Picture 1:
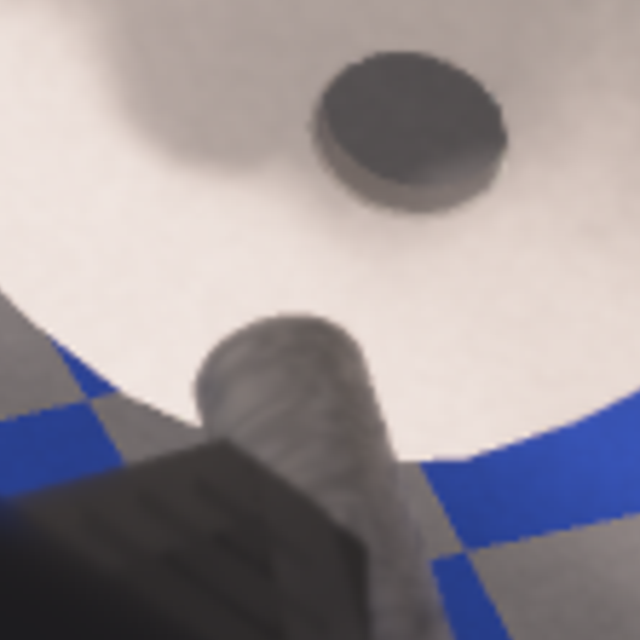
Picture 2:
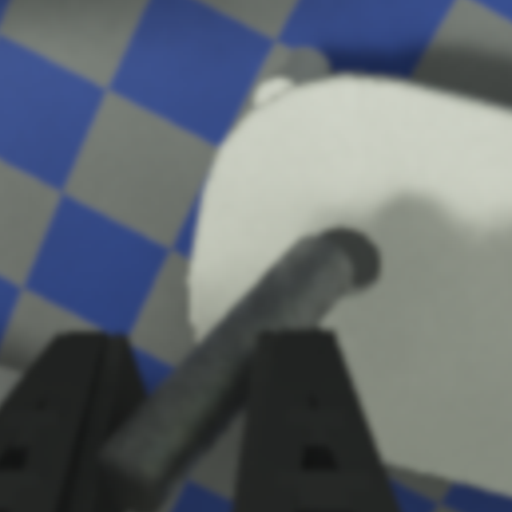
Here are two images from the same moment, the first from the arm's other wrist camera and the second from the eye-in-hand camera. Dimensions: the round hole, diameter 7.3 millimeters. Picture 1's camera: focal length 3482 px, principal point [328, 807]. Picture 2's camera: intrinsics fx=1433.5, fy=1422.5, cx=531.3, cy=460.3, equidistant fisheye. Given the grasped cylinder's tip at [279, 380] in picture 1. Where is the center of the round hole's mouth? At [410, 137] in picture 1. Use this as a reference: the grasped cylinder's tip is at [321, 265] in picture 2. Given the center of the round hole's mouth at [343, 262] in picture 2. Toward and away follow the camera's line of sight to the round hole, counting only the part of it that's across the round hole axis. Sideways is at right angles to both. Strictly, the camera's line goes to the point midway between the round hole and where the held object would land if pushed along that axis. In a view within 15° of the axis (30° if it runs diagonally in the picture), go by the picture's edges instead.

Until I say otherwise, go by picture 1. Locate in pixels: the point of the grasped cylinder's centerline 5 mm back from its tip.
[307, 475]
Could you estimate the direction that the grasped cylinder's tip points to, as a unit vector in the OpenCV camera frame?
[-0.20, -0.75, 0.63]
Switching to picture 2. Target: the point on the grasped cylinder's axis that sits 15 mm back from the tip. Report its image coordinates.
[229, 367]
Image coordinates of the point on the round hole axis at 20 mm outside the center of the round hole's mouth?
[297, 365]
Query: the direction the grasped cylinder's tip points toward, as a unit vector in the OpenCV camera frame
[0.40, -0.64, 0.66]
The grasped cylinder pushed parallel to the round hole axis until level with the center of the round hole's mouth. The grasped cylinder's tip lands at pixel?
[344, 217]
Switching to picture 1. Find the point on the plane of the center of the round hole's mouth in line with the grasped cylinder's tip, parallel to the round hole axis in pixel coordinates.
[328, 206]
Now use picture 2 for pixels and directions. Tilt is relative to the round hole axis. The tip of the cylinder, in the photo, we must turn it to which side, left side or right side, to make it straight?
left
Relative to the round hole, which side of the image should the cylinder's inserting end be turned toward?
Left
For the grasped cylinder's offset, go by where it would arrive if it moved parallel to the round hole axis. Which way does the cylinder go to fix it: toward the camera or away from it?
Away from the camera, 4.5 mm.
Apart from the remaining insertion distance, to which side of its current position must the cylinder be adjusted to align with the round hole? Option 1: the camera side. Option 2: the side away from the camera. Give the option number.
2
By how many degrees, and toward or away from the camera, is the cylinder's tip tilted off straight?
18 degrees, toward the camera.
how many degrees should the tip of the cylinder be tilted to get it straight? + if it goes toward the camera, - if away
-18°
